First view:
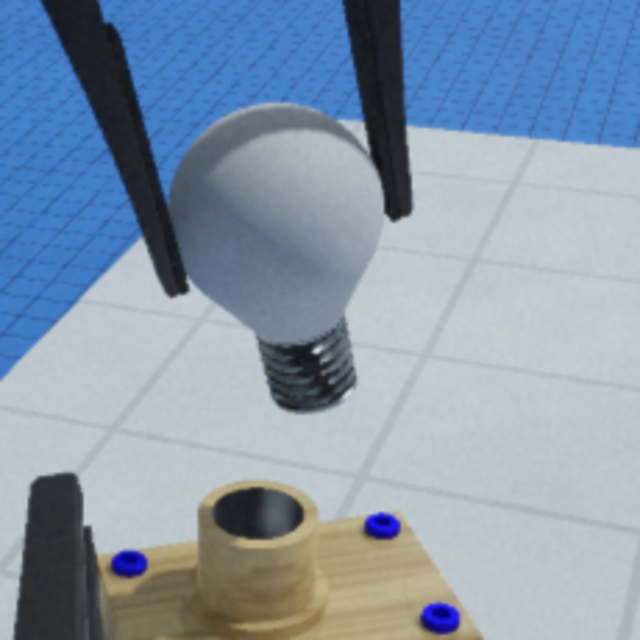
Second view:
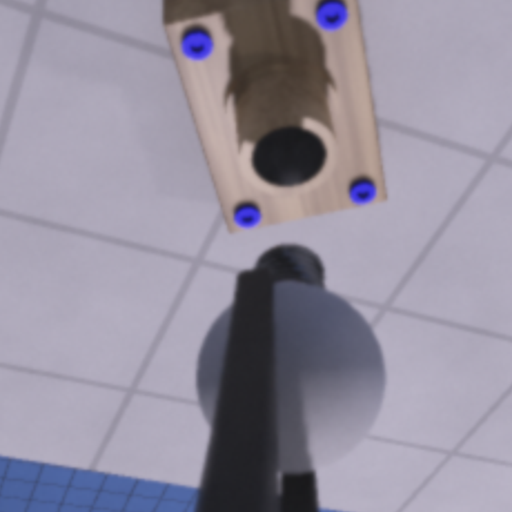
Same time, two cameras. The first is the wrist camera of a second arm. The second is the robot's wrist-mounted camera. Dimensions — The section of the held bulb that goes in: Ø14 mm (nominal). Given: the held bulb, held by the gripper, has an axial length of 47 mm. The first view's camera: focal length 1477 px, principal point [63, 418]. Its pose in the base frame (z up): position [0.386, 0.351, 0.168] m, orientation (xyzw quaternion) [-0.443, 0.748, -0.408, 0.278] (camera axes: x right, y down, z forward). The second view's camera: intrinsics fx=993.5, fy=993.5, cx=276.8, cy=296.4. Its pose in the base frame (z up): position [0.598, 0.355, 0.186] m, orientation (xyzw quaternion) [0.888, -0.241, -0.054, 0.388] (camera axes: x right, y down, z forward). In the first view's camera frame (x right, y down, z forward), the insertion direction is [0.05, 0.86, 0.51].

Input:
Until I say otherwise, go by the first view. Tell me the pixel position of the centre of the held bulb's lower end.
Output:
[314, 389]
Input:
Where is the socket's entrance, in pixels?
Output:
[257, 512]
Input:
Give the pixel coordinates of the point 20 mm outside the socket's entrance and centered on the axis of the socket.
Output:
[259, 408]
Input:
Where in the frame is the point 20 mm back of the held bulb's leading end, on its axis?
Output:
[290, 281]
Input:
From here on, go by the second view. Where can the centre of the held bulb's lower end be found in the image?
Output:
[288, 273]
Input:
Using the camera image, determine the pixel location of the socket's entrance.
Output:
[289, 157]
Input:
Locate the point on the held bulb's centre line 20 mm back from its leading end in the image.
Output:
[289, 334]
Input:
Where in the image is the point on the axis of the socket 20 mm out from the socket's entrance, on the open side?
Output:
[299, 224]
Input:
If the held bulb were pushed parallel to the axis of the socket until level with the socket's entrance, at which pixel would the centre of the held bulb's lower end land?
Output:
[276, 189]
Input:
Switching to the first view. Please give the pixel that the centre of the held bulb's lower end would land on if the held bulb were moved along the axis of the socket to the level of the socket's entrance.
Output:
[309, 519]
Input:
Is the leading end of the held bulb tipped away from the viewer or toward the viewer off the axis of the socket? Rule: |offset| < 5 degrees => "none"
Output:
Away
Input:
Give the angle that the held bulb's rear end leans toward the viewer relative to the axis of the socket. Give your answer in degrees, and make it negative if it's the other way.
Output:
6.7
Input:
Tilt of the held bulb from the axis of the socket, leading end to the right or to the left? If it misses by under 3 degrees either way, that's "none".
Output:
Right
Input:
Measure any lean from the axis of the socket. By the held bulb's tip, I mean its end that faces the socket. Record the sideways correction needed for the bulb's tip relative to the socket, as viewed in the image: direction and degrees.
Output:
Left, 12.0°
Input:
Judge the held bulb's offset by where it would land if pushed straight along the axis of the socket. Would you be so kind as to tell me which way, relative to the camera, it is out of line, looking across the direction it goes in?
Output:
Toward the camera
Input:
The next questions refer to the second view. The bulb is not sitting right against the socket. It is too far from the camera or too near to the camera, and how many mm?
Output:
Too far from the camera, by 7.8 mm.
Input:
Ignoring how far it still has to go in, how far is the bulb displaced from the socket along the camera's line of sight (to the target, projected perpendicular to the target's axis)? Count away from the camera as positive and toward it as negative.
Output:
+7.8 mm
